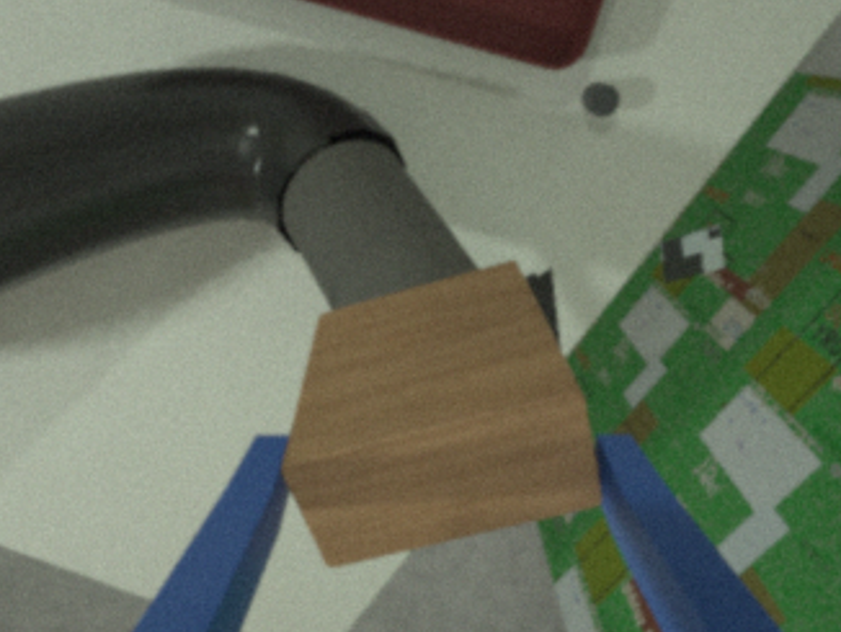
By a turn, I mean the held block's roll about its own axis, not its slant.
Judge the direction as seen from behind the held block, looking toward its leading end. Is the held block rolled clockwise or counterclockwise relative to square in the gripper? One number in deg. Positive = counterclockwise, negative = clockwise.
16
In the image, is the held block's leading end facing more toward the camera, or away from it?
away
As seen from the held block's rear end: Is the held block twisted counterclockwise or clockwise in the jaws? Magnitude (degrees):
counterclockwise, 16°
